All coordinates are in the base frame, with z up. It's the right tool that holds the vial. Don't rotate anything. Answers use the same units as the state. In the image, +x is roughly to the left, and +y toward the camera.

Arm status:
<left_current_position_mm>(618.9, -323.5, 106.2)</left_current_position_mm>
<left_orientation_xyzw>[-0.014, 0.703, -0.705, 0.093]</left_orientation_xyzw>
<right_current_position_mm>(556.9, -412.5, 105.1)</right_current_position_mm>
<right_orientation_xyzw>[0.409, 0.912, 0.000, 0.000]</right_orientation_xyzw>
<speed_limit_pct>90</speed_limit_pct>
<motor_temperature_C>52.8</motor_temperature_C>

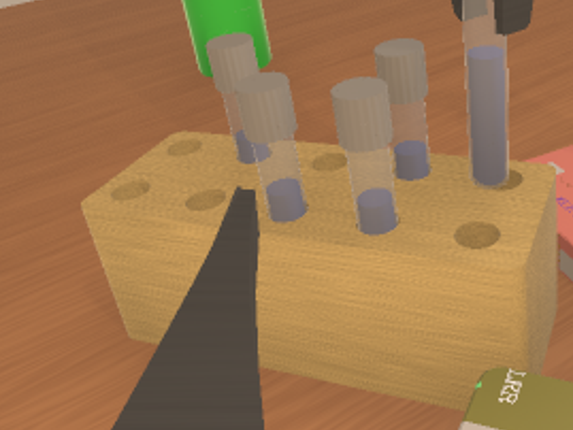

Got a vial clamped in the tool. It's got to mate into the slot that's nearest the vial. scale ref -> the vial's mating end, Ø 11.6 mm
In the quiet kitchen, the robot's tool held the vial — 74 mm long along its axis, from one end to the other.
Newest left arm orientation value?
[-0.014, 0.703, -0.705, 0.093]
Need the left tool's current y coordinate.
-323.5 mm
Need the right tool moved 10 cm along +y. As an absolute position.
(556.9, -312.5, 105.1)
